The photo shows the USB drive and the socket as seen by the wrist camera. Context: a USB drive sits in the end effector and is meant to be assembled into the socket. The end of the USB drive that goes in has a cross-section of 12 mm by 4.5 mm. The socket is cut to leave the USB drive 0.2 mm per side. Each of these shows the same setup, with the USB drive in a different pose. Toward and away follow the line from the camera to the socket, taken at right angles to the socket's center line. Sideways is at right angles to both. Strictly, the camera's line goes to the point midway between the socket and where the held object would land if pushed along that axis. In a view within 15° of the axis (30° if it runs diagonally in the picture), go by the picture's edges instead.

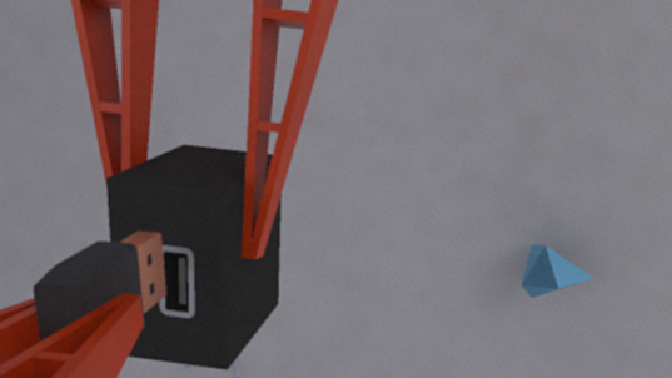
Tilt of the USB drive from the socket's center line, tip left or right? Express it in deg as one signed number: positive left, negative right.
-0.2

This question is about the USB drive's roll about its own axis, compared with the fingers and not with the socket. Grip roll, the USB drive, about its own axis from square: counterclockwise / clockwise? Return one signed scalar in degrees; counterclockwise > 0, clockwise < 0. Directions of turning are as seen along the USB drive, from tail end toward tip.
0.1

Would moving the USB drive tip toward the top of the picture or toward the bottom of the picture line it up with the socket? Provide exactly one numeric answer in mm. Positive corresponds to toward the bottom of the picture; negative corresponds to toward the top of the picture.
7.2

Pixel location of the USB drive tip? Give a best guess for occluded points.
[152, 263]

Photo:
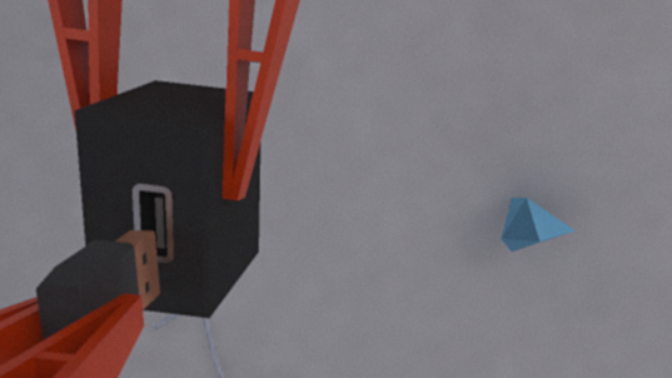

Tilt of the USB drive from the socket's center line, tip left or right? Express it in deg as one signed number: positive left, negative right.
0.6

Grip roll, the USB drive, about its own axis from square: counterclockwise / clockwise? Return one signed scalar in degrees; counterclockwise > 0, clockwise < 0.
0.1

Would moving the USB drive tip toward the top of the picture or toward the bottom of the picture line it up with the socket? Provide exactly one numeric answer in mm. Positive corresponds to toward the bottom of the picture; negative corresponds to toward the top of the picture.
-5.7

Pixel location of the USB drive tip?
[145, 262]

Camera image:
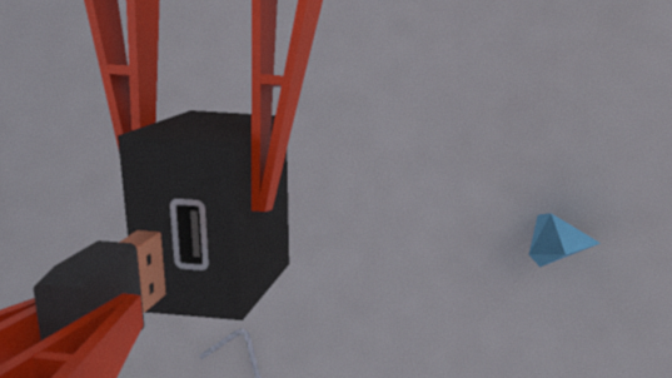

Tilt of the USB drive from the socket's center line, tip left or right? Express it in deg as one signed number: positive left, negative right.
0.0

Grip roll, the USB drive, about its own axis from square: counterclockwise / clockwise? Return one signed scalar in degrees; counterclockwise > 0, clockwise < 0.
0.0

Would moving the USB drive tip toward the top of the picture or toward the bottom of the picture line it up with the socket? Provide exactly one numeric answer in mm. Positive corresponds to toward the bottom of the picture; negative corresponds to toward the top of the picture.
0.0

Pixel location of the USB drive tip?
[151, 262]

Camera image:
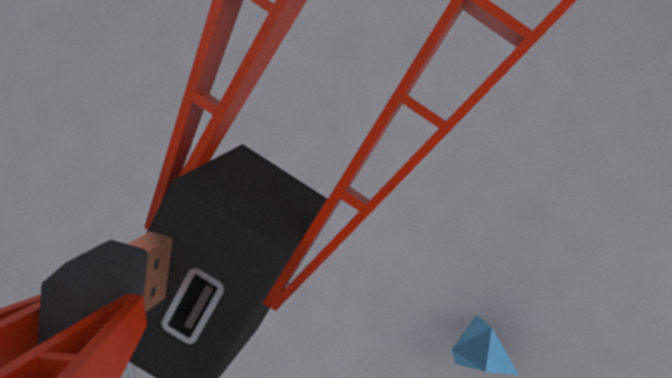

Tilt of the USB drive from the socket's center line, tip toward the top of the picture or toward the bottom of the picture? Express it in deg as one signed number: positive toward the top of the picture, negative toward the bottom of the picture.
-1.8

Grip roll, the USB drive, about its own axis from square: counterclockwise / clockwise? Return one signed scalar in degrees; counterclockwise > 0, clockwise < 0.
-11.2

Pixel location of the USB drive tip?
[157, 265]

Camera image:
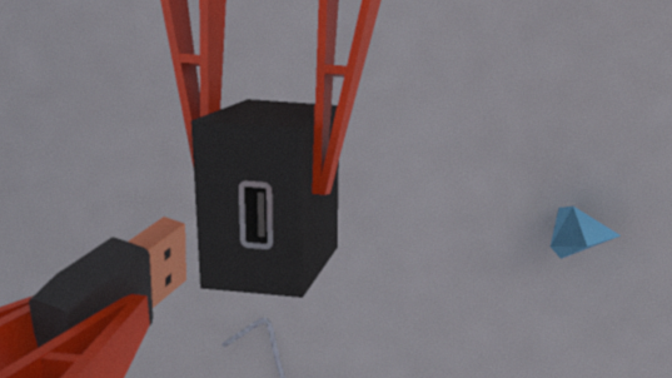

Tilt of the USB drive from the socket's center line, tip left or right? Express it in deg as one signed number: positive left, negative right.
-13.1

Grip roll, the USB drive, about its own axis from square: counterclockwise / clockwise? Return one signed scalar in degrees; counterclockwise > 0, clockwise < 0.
-7.9

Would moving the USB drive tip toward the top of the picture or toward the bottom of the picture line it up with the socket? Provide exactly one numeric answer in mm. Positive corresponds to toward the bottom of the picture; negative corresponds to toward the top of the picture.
1.9

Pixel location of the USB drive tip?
[175, 248]
